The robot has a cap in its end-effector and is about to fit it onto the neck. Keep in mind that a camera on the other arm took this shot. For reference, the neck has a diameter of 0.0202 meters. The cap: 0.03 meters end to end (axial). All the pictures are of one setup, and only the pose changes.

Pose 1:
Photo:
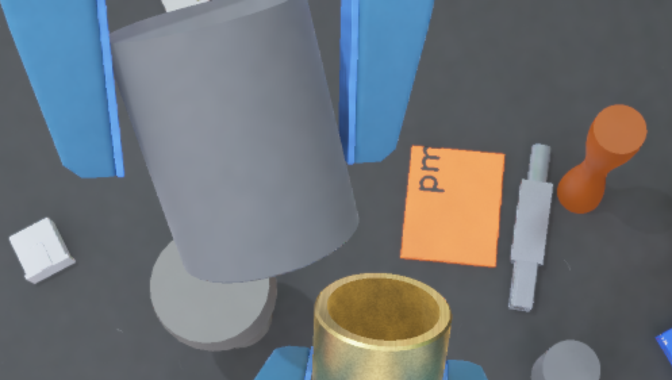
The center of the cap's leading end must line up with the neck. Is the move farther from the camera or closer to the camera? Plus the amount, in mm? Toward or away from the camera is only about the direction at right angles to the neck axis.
1 mm closer

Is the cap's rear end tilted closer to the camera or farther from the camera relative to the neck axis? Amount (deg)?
5.0 degrees farther
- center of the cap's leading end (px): x=271, y=240
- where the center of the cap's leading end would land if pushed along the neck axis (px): x=271, y=296
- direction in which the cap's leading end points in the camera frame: [0.21, 0.85, 0.49]

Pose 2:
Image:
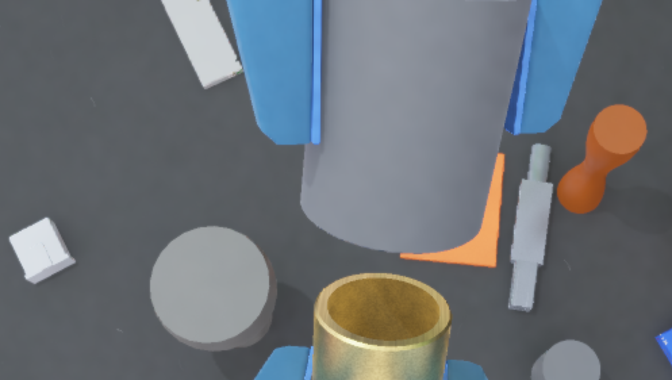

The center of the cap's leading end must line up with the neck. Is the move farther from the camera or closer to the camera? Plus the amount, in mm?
2 mm closer

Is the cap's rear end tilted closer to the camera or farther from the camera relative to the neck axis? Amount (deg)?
1.2 degrees farther
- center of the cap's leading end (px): x=391, y=210
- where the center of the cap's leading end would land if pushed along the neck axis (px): x=382, y=299
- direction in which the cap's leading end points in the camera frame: [-0.13, 0.83, 0.54]

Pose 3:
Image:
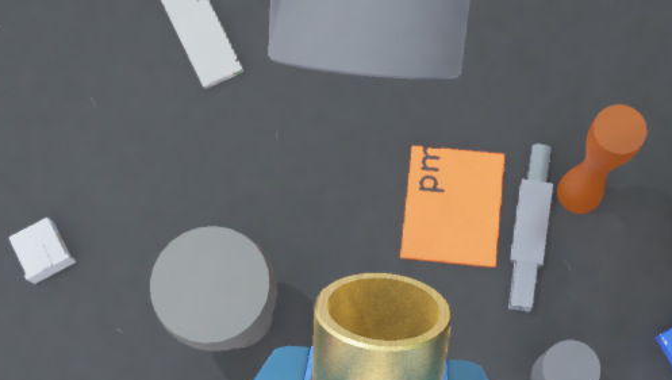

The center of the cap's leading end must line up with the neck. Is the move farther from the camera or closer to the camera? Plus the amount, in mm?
7 mm closer

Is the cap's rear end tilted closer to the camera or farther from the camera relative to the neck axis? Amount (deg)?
11.8 degrees farther
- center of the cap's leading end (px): x=365, y=66
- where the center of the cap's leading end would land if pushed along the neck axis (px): x=351, y=278
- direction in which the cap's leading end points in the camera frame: [-0.09, 0.92, 0.38]

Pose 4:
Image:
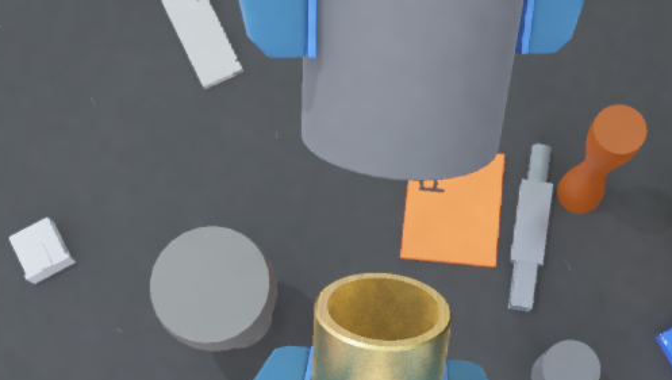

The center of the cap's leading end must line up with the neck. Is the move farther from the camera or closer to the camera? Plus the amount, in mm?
0 mm

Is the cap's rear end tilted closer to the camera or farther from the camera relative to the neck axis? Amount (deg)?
0.0 degrees
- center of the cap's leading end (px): x=399, y=140
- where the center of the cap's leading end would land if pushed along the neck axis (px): x=383, y=307
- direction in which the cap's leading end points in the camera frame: [-0.07, 0.82, 0.56]
